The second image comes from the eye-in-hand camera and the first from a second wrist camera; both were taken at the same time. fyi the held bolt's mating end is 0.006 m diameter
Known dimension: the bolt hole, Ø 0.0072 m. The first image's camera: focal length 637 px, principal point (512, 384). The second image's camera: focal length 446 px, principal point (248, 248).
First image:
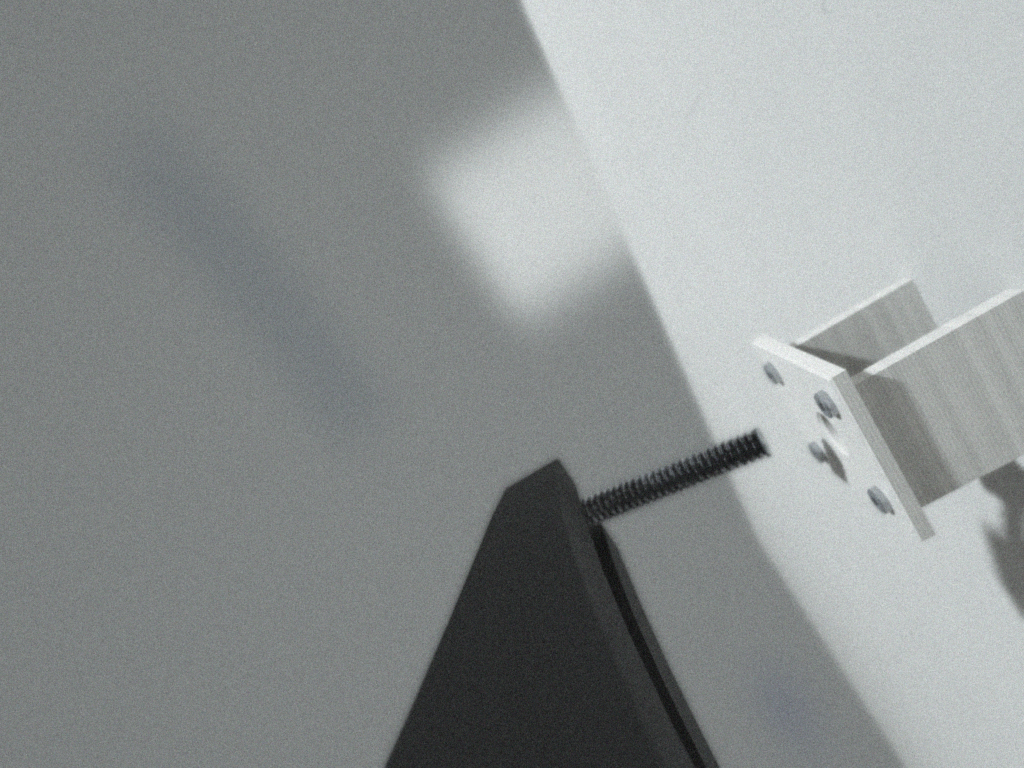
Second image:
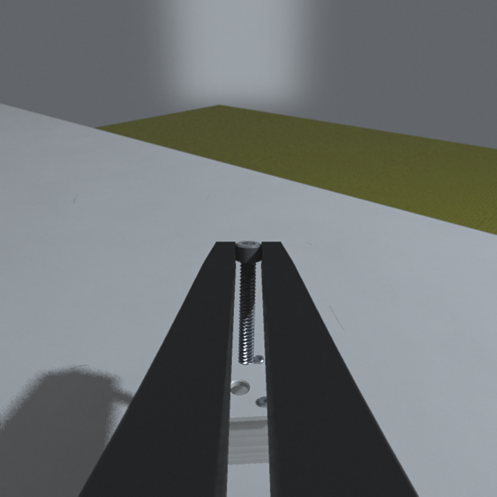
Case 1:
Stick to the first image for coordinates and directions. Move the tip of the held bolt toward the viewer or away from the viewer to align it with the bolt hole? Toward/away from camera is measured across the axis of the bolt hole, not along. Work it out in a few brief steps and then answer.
The first image: tip at (765, 441), bolt hole at (832, 433)
The second image: tip at (245, 361), bolt hole at (239, 387)
Let g be the gap along the axis, d the offset away from the first image's camera, and s the offset downward in the first image
s ≈ -4.1 mm
In the first image it looks 9.4 mm out along the axis: 0.98 g + 0.2 d = 9.4
In the second image it looks 9.1 mm out along the axis: 0.71 g + 0.62 d - 0.33 s = 9.1
Solving: g = 9.2 mm, d = 2.0 mm
=> toward
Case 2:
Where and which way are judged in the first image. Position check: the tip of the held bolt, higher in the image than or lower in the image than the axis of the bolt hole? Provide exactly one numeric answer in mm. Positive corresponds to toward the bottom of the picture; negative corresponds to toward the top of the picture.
-4.1
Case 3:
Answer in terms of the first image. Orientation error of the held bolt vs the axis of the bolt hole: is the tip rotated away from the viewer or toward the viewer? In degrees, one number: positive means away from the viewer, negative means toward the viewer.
-11
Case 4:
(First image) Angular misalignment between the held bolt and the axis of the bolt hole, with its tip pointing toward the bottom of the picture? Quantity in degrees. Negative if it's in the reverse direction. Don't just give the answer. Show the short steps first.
Tip at (765, 441)
30 mm back along its center line: (609, 503)
If it were straight, that would be at (612, 526)
The difference has a component of 23.1 px toward the top of the picture
At about 5.66 px/mm, that's 23.1 / 5.66 = 4.1 mm
Its tail end leans asin(4.1 / 30) = 8° that way, so its tip points toward the bottom of the picture
=> +8
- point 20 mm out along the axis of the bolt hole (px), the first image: (722, 494)
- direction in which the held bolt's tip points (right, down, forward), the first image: [0.83, -0.42, -0.37]
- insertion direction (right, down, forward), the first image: [0.84, -0.52, -0.16]
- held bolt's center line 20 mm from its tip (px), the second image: (247, 311)
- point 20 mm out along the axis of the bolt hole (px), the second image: (238, 345)
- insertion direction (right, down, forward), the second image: [0.00, 0.89, 0.46]
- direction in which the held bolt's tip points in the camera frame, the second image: [-0.02, 0.97, 0.23]
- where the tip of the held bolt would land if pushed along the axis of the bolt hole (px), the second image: (246, 380)
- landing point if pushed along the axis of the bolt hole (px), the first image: (814, 413)
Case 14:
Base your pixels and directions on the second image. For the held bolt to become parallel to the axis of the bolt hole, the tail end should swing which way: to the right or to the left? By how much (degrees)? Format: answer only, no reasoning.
1° left
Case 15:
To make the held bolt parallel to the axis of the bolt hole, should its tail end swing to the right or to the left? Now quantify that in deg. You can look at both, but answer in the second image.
1° left
